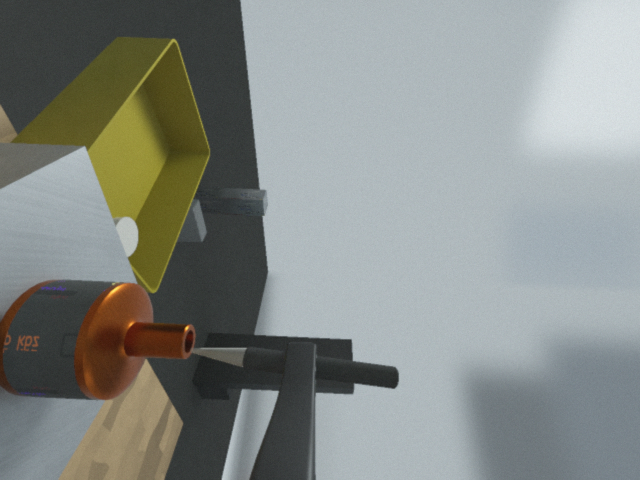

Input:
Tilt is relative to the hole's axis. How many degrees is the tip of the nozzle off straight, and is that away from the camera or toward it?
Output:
3°, toward the camera
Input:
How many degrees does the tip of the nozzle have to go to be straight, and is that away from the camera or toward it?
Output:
3°, away from the camera
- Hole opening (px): (189, 341)
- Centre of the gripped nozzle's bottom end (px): (191, 350)
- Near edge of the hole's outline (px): (184, 341)
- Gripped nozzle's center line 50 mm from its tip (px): (312, 366)
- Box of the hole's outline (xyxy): [184, 330, 193, 353]
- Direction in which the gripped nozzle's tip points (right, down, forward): [-0.99, -0.14, -0.02]
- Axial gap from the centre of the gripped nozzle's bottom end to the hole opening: 0.17 cm
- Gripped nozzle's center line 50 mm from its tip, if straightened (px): (313, 356)
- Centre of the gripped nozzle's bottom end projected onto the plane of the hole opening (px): (186, 349)
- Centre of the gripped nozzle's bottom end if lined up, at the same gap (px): (193, 341)
